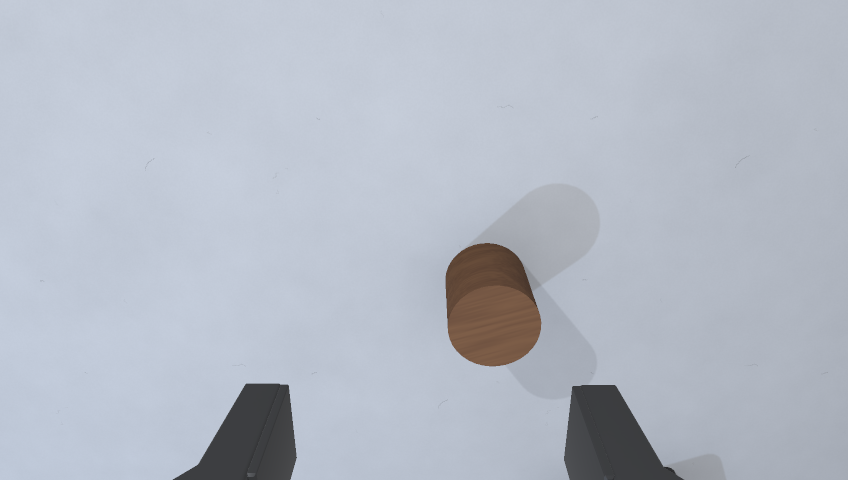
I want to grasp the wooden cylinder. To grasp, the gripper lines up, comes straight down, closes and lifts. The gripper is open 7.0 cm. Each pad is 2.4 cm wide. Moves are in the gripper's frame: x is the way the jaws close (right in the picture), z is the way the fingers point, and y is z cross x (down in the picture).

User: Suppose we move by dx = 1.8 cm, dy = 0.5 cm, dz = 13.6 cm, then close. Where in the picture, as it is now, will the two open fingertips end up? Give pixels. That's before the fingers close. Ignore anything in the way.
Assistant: [395, 236] and [543, 236]

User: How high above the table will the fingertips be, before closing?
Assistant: 1.1 cm

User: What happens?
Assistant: A finger catches its edge, and pushes it aside.

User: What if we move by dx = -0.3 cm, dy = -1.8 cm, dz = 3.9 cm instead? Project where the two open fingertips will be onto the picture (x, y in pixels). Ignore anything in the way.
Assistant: [304, 288] and [533, 289]

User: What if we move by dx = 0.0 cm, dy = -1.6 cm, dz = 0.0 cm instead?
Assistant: [287, 369] and [573, 370]
